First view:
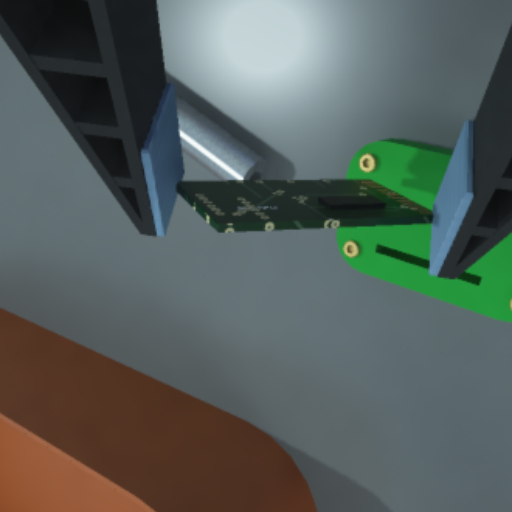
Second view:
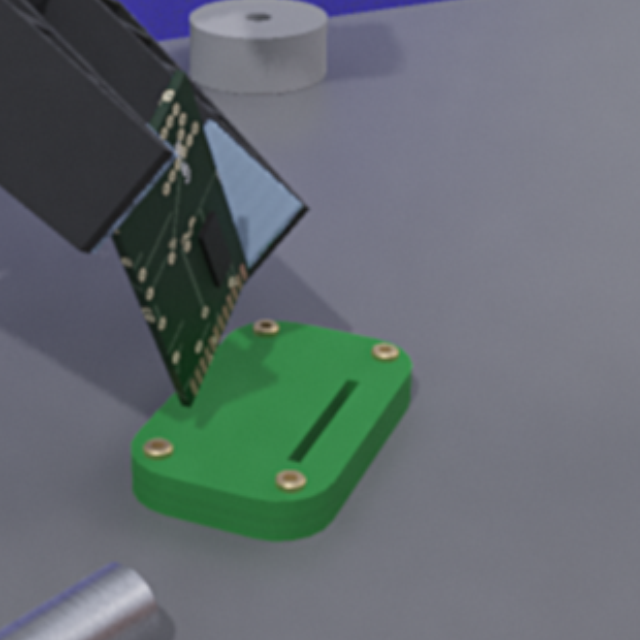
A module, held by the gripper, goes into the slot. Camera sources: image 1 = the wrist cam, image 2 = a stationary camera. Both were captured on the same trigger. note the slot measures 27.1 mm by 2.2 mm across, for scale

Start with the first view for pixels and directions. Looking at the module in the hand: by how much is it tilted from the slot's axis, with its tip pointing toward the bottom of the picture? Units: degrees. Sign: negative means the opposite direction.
19

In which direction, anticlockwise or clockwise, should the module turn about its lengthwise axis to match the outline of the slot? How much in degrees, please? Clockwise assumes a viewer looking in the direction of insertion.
0 degrees

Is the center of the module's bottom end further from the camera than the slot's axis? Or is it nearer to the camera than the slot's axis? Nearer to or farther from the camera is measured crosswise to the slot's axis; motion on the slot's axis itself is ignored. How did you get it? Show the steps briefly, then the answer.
The first view: tip at [403, 199], slot at [425, 264]
The second view: tip at [216, 337], slot at [325, 419]
Let g be the gap along the axis, d the offset away from the first view's camera, and s the offset downward in the first view
s ≈ -15.4 mm
In the first view it looks -2.6 mm out along the axis: 0.45 g + 0.89 d + 0.1 s = -2.6
In the second view it looks 12.1 mm out along the axis: 0.86 g - 0.48 d + 0.18 s = 12.1
Solving: g = 13.0 mm, d = -7.7 mm
Answer: nearer

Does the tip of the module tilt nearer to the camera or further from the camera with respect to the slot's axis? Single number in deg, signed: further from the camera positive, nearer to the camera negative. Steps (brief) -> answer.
Tip at [403, 199]
30 mm back along its center line: [277, 202]
If it were straight, that would be at [331, 227]
The difference has a component of 50.7 px further from the camera
At about 4.48 px/mm, that's 50.7 / 4.48 = 11.3 mm
Its back end leans asin(11.3 / 30) = 22° that way, so its tip points nearer to the camera
Answer: -22
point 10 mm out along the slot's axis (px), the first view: [408, 274]
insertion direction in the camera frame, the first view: [0.61, -0.36, 0.70]
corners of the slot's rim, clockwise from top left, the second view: [347, 379], [360, 381], [300, 463], [286, 459]
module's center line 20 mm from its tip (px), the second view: [189, 261]
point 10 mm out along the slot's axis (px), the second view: [326, 363]
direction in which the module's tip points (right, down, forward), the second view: [0.26, 0.61, 0.75]
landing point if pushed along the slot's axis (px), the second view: [217, 408]
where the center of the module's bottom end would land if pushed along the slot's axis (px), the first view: [427, 190]

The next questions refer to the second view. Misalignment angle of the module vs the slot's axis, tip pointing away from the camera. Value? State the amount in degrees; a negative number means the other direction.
28
